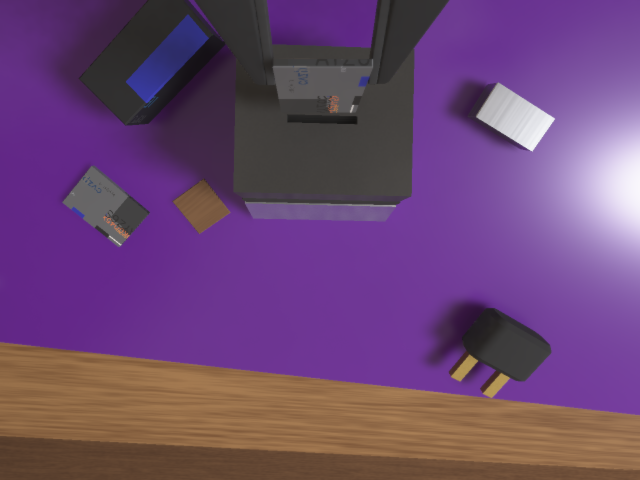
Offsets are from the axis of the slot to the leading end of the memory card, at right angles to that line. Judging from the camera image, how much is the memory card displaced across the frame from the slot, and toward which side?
1 mm toward the left
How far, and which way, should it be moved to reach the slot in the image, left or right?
1 mm right
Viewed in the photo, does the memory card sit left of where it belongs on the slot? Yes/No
Yes
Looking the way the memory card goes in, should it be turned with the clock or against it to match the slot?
With it
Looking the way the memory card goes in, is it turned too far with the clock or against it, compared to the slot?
Against it
